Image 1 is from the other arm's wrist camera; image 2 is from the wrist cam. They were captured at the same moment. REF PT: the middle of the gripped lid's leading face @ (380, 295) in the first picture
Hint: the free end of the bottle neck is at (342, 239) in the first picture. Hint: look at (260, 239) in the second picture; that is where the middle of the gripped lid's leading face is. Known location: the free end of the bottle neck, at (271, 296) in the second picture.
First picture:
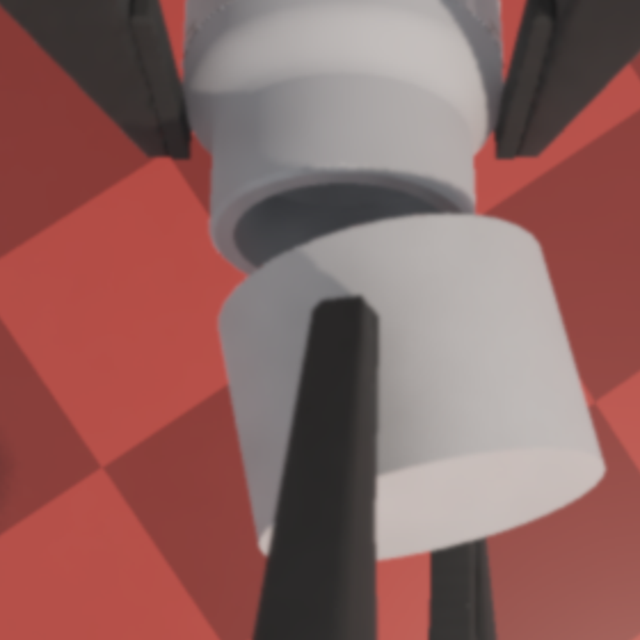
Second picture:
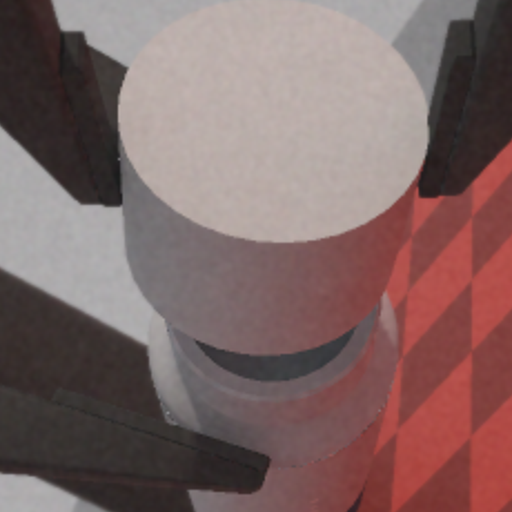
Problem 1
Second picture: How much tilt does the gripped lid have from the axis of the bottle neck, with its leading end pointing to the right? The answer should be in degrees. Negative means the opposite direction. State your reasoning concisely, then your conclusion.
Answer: Leading end at (260, 239)
20 mm back along its center line: (272, 128)
If it were straight, that would be at (257, 159)
The difference has a component of 16.8 px to the right
At about 9.54 px/mm, that's 16.8 / 9.54 = 1.8 mm
Its tail end leans asin(1.8 / 20) = 5° that way, so its leading end points to the left
Answer: -5
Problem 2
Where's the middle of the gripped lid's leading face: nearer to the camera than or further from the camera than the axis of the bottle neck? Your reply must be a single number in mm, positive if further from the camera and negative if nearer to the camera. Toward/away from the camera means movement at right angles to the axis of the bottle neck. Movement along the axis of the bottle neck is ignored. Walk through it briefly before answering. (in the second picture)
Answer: The second picture: leading end at (260, 239), bottle neck at (271, 296)
The first picture: leading end at (380, 295), bottle neck at (342, 239)
Let g be the gap along the axis, d the offset away from the second picture's camera, and s the offset to the right in the second picture
s ≈ -1.2 mm
In the second picture it looks 6.8 mm out along the axis: 0.37 g + 0.93 d + 0.01 s = 6.8
In the first picture it looks 5.5 mm out along the axis: 0.88 g - 0.15 d + 0.45 s = 5.5
Solving: g = 7.6 mm, d = 4.3 mm
Answer: 4.3
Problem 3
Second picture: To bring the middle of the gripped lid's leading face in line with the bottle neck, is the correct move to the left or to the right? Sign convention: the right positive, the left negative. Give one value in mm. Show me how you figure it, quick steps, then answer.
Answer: Leading end at (260, 239), bottle neck at (271, 296)
Gap along the axis ≈ 7.6 mm
Pushed straight on, it lands at (261, 264)
Its miss has a component of 9.5 px to the left
Scale that way ≈ 8.0 px/mm
Offset = 9.5 / 8.0 = 1.2 mm
Answer: 1.2
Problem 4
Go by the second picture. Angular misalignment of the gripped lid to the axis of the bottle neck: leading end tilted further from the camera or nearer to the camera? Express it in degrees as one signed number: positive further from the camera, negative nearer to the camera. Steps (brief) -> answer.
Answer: Leading end at (260, 239)
20 mm back along its center line: (272, 128)
If it were straight, that would be at (257, 159)
The difference has a component of 31.7 px further from the camera
At about 8.57 px/mm, that's 31.7 / 8.57 = 3.7 mm
Its tail end leans asin(3.7 / 20) = 11° that way, so its leading end points nearer to the camera
Answer: -11
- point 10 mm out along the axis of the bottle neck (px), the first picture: (342, 328)
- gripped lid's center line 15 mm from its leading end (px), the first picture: (414, 437)
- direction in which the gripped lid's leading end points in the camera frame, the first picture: [-0.20, -0.91, 0.36]
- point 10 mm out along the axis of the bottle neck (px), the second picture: (271, 264)
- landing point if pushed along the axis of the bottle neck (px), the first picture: (379, 227)
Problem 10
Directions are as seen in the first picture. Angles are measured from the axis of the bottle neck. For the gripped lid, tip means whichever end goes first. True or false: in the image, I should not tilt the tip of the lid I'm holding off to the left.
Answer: True
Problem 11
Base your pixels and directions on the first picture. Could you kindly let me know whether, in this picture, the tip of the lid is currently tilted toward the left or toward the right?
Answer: The tip is tilted toward the left.
